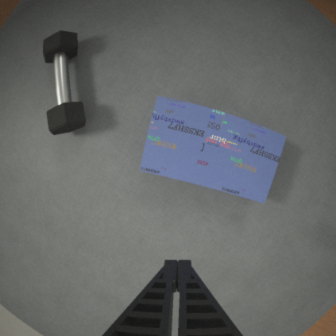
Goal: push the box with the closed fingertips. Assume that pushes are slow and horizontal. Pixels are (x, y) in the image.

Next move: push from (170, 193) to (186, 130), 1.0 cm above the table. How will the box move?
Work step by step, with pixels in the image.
In the image, it goes mostly up.
The center of mass is at (213, 149).
The push's line passes left of the center of mass.
Pushing up, left of the center of mass, turns it clockwise.
Answer: It slides, and turns clockwise by about 35° (seen from above).
